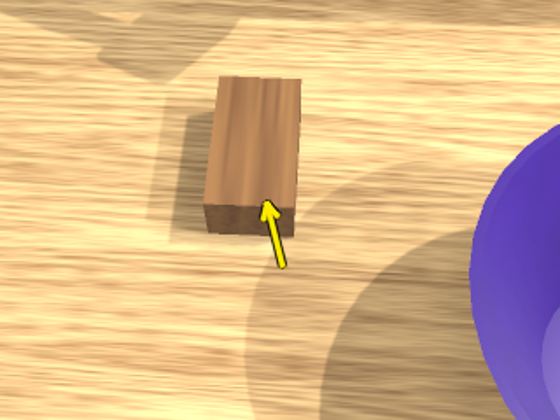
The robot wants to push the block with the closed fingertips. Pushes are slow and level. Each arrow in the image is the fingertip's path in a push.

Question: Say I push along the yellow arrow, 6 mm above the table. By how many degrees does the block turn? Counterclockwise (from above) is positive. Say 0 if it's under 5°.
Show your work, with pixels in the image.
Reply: The push goes from (282, 265) to (266, 203).
In the image, it goes mostly up.
The center of mass is at (255, 154). Projected to the push's height, it's at (256, 162).
The push's line passes through the center of mass.
Pushing up, through the center of mass, slides it with almost no turn.
Answer: 0
